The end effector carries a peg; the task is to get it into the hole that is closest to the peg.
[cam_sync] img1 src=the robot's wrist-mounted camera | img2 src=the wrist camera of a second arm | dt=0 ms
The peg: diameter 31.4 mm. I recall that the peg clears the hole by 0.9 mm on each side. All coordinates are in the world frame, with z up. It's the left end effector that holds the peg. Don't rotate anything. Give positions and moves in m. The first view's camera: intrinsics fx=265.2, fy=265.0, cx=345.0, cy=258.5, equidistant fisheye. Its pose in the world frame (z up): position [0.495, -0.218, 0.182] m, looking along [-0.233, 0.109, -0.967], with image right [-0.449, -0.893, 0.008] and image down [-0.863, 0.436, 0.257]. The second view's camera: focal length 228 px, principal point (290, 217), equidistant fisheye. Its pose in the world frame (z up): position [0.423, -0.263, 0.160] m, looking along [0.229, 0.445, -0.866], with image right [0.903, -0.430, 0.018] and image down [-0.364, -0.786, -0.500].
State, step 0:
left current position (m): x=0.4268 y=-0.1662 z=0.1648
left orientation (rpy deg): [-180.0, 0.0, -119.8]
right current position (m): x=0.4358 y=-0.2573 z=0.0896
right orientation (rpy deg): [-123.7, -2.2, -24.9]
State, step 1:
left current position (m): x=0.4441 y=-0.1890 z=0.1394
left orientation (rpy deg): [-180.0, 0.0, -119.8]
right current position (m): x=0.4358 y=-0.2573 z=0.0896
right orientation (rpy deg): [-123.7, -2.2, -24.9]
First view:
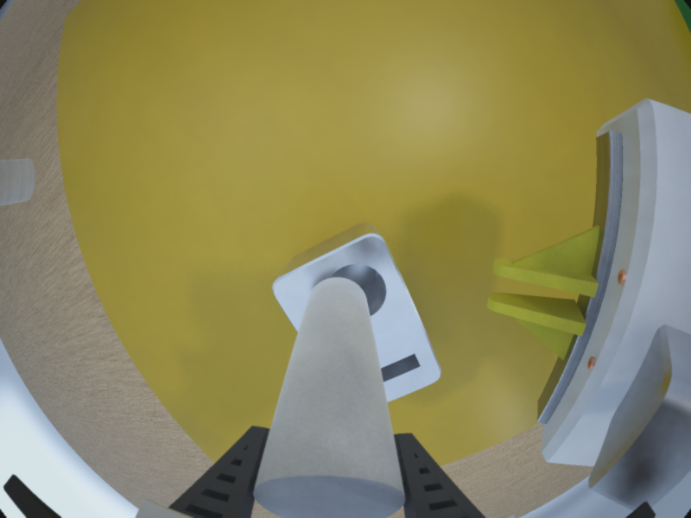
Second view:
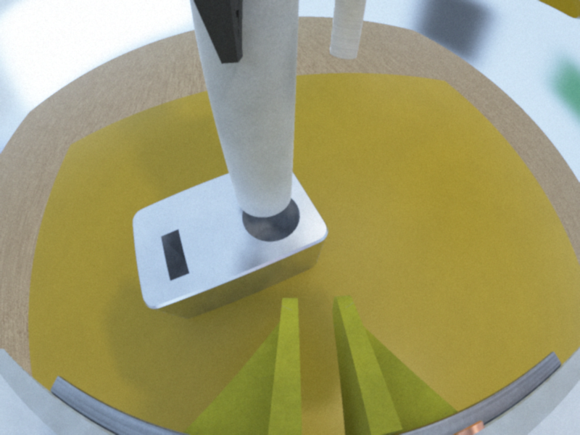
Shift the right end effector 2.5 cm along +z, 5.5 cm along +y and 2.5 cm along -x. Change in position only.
x=-0.0250 y=0.0550 z=0.0250
